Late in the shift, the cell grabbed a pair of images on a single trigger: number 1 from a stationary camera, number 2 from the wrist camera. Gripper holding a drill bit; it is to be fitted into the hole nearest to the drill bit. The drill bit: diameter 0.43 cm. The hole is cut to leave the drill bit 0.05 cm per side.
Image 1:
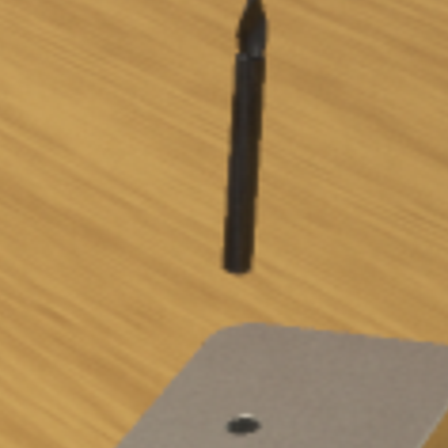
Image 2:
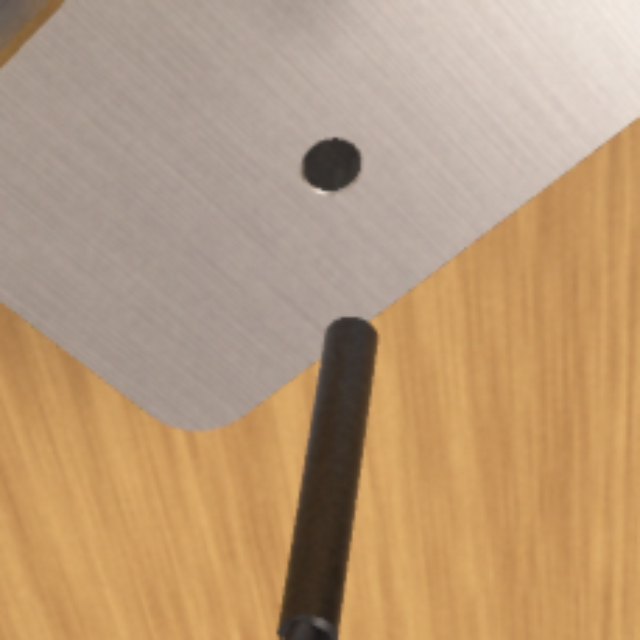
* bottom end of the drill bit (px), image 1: (236,270)
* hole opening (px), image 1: (243,425)
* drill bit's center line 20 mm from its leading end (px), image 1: (245,131)
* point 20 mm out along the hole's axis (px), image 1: (233,299)
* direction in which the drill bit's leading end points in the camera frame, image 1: [-0.08, 0.91, 0.42]
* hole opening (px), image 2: (331,167)
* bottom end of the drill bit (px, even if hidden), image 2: (352,334)
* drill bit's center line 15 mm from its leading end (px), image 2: (331,472)
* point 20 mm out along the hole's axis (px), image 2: (347,311)
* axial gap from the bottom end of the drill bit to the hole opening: 25.1 mm
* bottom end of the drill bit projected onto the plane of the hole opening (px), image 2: (332,148)
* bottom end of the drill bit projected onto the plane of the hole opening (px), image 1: (248,429)
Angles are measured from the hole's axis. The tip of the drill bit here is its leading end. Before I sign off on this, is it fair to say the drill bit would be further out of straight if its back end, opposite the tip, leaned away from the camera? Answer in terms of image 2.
Yes
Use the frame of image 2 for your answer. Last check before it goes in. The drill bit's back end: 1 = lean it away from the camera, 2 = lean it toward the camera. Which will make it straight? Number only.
2
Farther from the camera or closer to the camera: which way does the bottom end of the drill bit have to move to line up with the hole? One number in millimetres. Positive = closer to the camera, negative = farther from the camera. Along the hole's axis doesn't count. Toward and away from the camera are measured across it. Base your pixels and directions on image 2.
-1.8
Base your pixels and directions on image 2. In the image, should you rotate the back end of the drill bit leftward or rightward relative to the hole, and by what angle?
Rightward, 10°
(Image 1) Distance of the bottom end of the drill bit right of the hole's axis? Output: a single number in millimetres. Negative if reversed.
0.8
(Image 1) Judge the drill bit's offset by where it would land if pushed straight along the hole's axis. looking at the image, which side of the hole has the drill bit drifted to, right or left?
right
